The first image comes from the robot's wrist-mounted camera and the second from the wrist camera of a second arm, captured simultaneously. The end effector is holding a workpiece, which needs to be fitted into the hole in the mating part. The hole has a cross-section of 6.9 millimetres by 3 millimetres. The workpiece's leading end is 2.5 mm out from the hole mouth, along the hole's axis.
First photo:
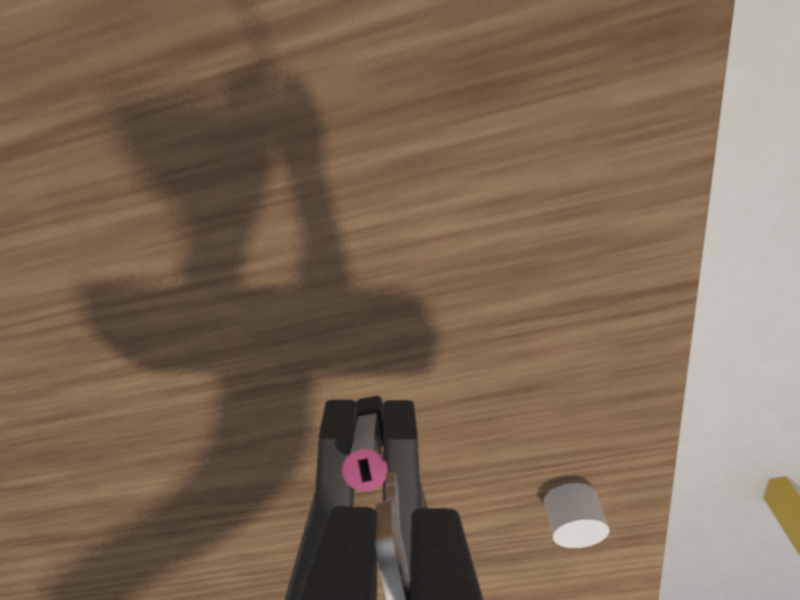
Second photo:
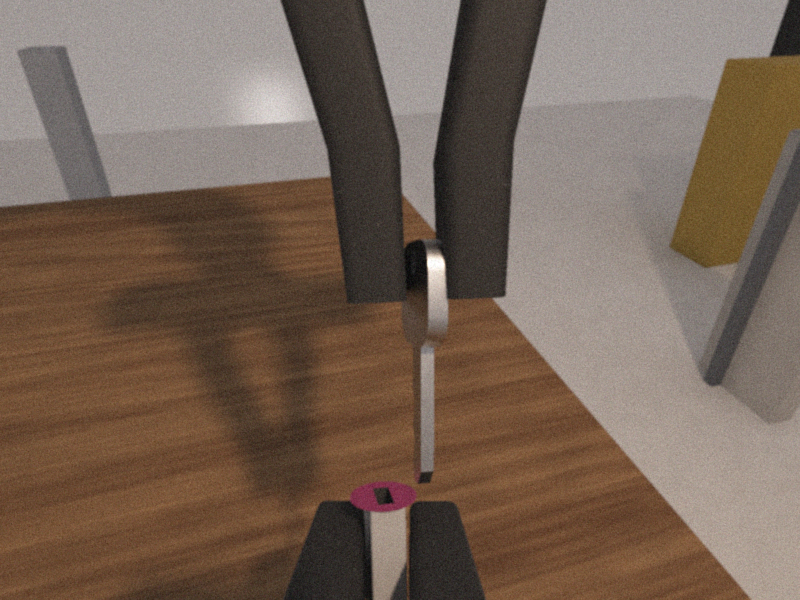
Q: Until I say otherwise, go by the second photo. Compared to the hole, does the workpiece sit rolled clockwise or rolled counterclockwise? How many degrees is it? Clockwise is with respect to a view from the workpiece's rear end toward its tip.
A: 2° counterclockwise
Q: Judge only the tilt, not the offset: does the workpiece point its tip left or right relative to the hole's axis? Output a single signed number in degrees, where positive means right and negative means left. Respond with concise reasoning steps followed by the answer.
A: Tip at (422, 481)
30 mm back along its center line: (422, 319)
If it were straight, that would be at (419, 319)
The difference has a component of 3.5 px right
At about 5.51 px/mm, that's 3.5 / 5.51 = 0.6 mm
Its rear end leans asin(0.6 / 30) = 1° that way, so its tip points left
So: -1
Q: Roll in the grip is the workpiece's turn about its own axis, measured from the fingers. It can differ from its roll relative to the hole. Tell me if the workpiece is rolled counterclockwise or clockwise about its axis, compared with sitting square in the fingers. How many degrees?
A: 13° counterclockwise
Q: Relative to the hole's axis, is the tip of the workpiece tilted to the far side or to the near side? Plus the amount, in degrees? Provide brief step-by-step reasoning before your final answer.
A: If it were straight, the workpiece would be seen about 66° from end-on
It's seen about 68° from end-on
Its rear end leans 68 - 66 = 2° to the far side, so its tip points to the near side
So: 2° to the near side
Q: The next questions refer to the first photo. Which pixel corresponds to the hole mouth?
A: (364, 470)
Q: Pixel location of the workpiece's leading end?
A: (391, 475)
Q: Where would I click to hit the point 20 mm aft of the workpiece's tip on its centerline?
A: (392, 516)
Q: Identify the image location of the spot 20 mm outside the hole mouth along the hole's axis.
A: (359, 512)
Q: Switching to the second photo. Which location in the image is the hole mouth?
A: (383, 495)
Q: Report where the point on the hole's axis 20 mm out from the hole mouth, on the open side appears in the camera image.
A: (380, 389)
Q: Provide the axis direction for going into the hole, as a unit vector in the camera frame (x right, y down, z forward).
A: [0.02, 1.00, 0.07]
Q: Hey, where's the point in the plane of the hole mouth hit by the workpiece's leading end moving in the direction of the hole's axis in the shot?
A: (422, 494)
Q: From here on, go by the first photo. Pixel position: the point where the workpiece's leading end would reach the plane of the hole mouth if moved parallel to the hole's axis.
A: (391, 470)
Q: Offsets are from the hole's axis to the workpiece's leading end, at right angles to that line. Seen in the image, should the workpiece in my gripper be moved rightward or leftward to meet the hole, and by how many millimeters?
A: Leftward, 7.3 mm
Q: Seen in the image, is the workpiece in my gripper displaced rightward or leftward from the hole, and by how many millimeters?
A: Rightward, 7.3 mm
